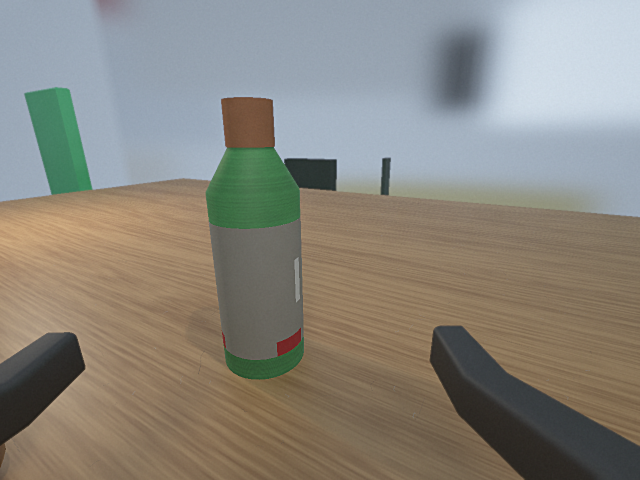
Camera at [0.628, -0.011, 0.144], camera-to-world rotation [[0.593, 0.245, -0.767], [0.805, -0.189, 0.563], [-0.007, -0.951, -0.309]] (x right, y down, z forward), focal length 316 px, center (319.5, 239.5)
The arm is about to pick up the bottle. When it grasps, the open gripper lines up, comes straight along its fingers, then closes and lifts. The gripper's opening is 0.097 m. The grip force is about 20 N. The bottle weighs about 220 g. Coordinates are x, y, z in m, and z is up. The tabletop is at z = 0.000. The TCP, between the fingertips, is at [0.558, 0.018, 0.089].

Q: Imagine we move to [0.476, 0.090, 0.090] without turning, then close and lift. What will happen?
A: A finger hits the bottle on the way in.
